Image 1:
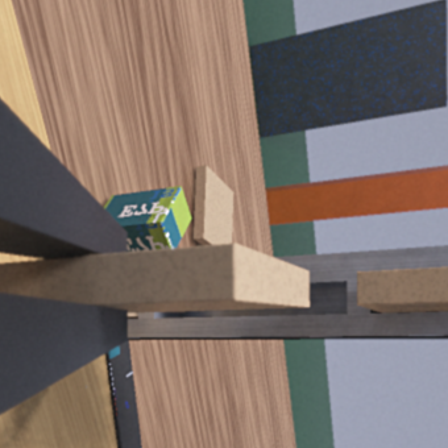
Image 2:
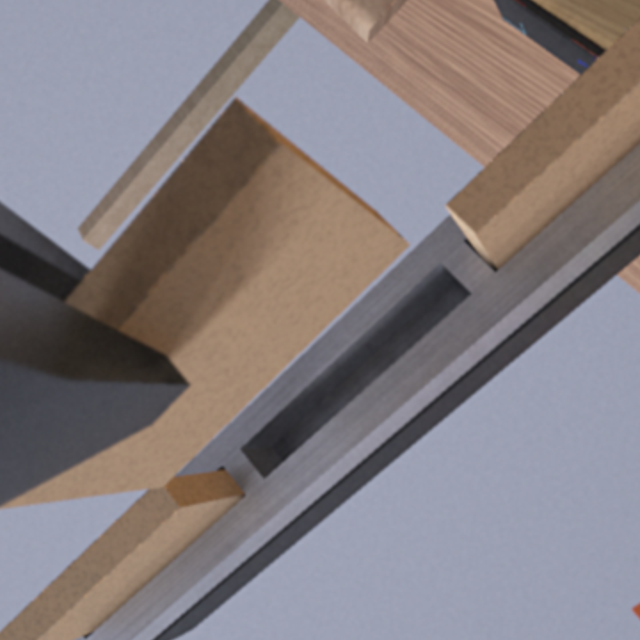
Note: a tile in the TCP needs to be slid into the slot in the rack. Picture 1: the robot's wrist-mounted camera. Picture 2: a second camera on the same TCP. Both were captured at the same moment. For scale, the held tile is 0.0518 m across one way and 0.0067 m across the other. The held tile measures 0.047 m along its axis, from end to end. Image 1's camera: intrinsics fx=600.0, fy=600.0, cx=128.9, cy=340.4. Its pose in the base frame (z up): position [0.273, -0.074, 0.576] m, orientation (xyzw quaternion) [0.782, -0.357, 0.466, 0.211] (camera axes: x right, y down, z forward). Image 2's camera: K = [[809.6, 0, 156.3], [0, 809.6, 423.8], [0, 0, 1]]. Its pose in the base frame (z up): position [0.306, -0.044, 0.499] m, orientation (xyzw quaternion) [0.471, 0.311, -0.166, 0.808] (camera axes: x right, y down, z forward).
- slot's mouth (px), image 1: (243, 301)
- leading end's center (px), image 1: (180, 295)
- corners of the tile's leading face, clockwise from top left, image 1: (73, 285), (309, 271), (309, 307), (73, 314)
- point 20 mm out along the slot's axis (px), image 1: (217, 296)
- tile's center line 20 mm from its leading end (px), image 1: (137, 291)
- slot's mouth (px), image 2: (347, 376)
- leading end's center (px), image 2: (263, 359)
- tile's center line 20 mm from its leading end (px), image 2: (201, 349)
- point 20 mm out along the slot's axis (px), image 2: (316, 371)
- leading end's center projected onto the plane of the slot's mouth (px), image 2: (342, 374)
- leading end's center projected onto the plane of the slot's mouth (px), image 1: (244, 305)

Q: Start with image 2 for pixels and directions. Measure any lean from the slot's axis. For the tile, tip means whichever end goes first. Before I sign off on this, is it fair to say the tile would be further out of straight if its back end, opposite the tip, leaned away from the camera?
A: Yes

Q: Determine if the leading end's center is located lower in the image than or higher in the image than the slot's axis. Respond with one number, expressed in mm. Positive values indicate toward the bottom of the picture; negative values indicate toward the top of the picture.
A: 0

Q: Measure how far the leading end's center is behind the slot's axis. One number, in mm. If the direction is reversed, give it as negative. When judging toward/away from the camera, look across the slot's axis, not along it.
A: 1

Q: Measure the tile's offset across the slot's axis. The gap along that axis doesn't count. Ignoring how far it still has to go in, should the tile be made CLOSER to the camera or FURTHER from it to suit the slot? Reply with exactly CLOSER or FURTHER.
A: CLOSER

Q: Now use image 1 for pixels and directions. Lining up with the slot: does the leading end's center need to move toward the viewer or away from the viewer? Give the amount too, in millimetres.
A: 1 mm away
